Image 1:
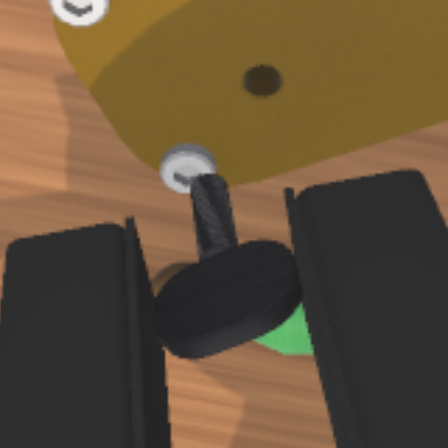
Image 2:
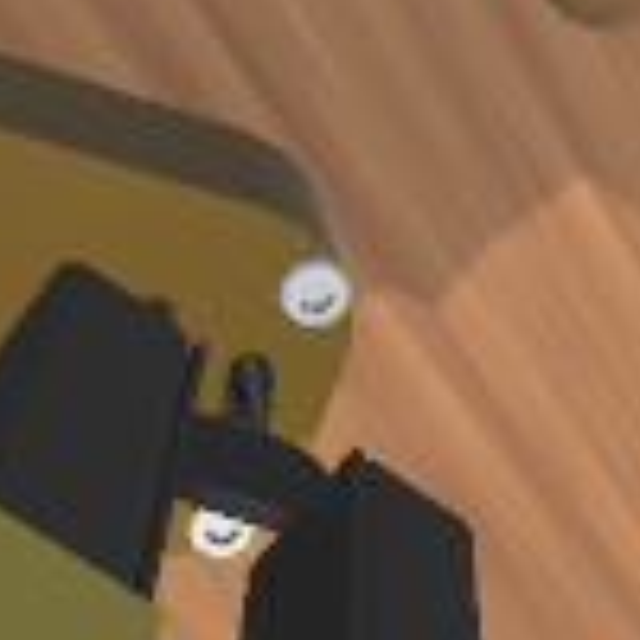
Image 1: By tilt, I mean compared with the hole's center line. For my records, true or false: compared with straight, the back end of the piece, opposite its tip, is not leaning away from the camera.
True
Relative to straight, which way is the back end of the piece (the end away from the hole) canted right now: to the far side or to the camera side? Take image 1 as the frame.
Camera side
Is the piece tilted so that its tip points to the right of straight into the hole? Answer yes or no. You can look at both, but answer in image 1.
no
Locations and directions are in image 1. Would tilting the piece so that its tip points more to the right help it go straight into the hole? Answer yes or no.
yes
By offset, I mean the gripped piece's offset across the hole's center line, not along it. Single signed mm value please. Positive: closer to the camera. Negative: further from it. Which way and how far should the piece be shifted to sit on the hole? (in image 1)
5.7
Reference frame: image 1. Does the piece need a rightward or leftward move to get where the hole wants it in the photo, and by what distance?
Rightward, 5.2 mm
